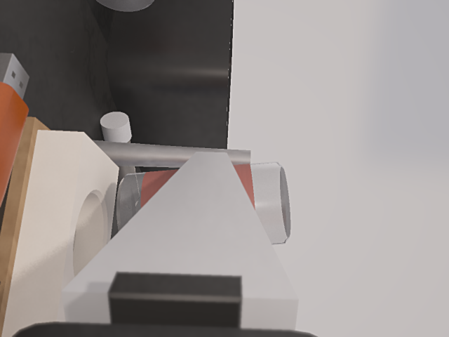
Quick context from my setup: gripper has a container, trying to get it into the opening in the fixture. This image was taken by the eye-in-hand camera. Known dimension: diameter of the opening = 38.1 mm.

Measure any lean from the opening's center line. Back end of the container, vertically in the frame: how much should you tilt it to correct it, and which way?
7°, down
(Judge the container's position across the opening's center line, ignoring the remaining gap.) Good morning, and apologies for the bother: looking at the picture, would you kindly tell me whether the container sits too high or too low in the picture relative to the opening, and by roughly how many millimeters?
Too high, by 11 mm
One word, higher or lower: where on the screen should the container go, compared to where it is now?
lower
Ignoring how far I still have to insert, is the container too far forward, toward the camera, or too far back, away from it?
It's too far back.
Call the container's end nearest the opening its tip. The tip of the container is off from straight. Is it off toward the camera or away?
away
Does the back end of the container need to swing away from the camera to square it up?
Yes
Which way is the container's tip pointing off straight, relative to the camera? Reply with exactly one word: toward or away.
away
